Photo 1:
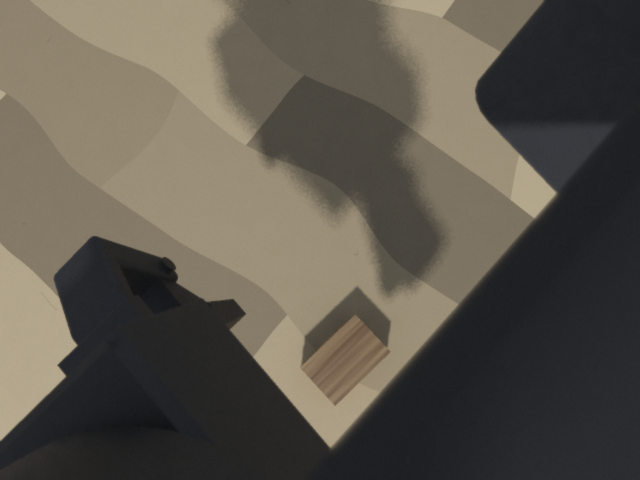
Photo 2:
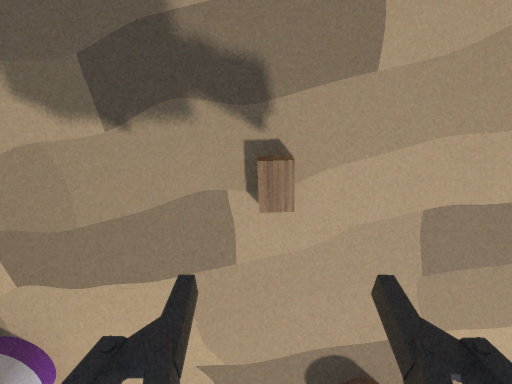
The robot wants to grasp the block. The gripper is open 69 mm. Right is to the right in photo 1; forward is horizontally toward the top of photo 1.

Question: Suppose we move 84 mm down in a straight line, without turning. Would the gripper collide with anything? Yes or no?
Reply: Yes
